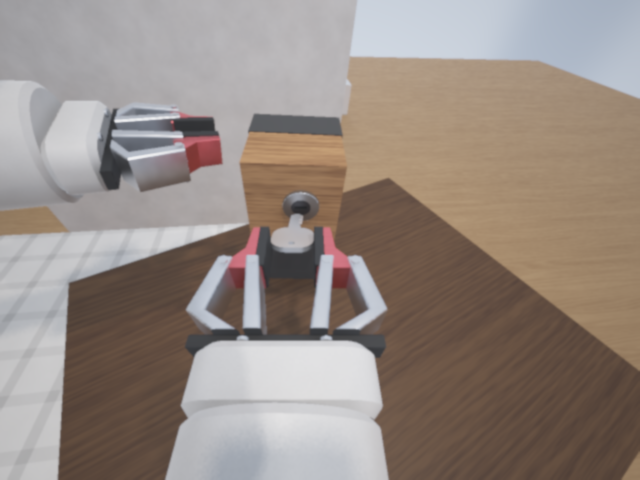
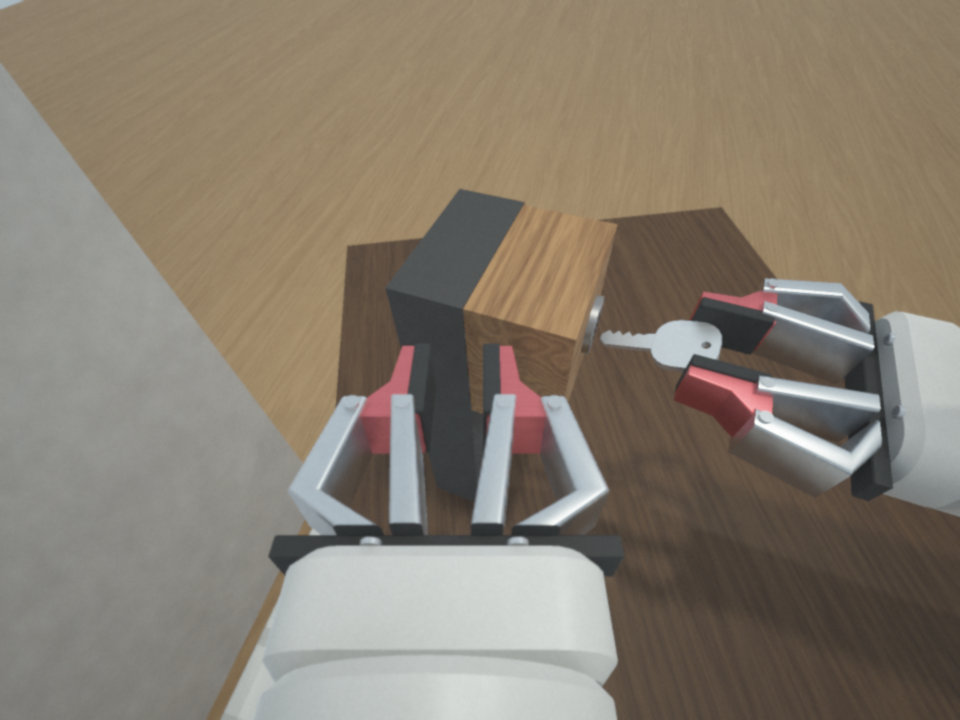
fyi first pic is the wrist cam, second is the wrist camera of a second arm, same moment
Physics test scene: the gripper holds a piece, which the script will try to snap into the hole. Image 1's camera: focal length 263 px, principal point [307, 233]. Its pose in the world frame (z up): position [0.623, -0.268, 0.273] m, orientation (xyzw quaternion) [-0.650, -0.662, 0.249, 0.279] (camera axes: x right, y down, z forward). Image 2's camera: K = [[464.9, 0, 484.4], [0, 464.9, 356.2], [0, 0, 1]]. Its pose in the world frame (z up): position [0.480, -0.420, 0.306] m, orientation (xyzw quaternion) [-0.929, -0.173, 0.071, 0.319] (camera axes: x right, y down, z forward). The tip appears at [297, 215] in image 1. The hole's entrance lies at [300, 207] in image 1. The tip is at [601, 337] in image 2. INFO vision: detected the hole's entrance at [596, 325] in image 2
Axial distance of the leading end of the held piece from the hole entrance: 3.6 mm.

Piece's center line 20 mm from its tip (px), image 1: [295, 227]
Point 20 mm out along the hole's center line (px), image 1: [300, 226]
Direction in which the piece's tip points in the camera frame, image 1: [0.05, -0.47, 0.88]
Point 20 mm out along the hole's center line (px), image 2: [640, 337]
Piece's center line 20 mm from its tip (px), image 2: [645, 342]
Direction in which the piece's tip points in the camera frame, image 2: [-0.85, -0.12, 0.51]
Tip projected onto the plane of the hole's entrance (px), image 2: [593, 335]
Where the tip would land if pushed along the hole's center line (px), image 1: [297, 212]
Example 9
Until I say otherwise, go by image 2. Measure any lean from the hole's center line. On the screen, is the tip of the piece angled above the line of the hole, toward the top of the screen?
No
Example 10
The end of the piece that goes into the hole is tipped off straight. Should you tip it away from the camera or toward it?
toward
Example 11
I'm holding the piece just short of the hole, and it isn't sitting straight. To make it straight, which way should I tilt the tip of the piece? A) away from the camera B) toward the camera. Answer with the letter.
B
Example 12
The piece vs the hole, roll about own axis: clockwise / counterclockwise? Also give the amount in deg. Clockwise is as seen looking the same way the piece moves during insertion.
2.6° counterclockwise
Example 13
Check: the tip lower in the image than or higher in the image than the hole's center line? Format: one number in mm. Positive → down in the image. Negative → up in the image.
5
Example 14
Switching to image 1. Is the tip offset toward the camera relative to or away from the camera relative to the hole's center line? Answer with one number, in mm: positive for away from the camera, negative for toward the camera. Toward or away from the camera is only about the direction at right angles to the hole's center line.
4
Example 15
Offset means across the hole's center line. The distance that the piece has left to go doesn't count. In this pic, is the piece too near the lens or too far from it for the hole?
Too far
